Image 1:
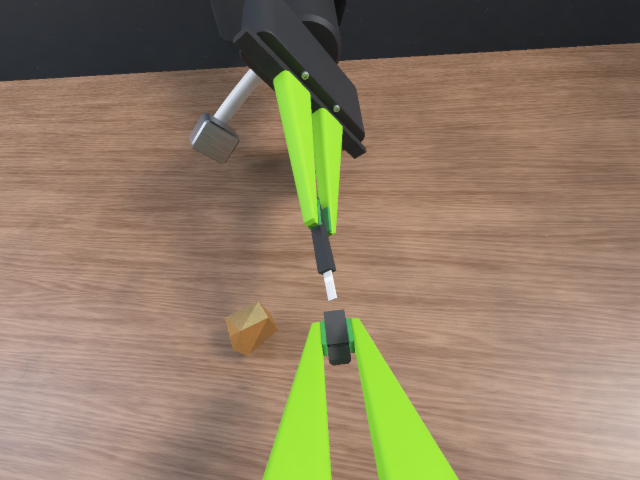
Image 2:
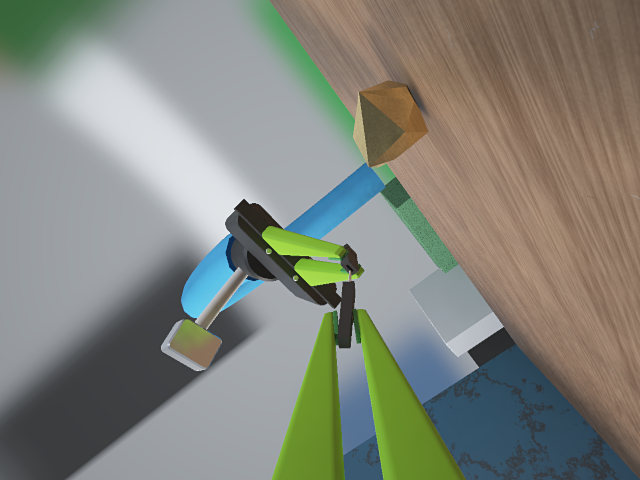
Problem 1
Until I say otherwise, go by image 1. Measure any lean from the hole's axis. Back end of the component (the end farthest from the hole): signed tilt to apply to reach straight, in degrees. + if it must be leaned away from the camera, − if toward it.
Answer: 3°
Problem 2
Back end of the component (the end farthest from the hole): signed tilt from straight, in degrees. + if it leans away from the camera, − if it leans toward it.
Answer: -3°
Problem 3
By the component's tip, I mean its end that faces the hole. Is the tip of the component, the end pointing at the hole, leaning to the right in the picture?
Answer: Yes
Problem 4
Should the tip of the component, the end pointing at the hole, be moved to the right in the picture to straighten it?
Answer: No
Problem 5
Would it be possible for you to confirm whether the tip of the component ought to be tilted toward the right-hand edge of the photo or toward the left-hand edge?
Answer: It ought to be tilted toward the left-hand edge.
